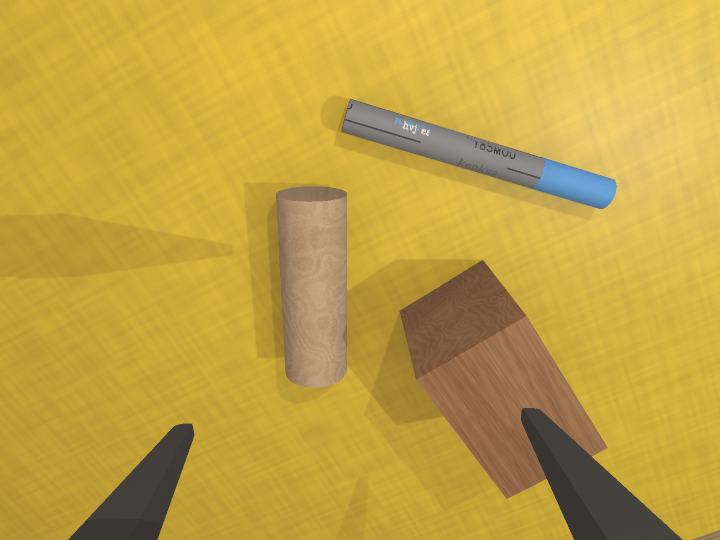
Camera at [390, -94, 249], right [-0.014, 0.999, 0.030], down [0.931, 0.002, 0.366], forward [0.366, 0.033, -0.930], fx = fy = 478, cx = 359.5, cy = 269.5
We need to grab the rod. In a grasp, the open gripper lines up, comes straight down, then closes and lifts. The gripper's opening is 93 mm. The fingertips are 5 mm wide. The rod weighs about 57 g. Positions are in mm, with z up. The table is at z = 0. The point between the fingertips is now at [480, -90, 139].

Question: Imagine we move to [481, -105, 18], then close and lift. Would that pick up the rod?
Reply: Yes.

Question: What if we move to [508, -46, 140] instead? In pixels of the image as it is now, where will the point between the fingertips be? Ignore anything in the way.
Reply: [501, 497]

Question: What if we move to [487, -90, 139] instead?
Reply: [357, 442]
